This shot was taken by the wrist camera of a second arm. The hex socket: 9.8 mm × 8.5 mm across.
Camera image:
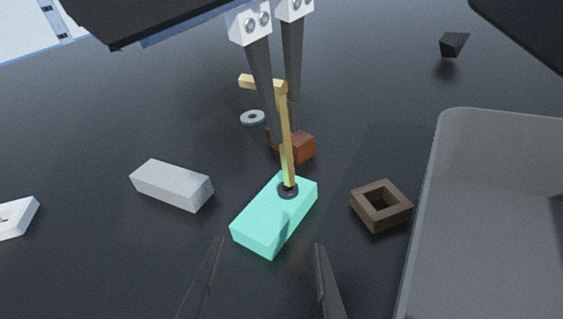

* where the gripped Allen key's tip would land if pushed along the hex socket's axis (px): [290, 187]

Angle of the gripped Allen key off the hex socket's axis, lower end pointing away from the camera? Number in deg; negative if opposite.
-0.7
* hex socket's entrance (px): [287, 187]
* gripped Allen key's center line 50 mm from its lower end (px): [283, 126]
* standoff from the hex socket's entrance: 4.7 mm

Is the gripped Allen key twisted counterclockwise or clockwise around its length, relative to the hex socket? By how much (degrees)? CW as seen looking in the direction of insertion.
0.0°
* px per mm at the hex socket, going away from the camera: 0.9
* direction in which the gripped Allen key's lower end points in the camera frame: [0.11, 0.80, 0.60]
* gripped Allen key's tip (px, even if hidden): [290, 183]
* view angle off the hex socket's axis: 45.7°
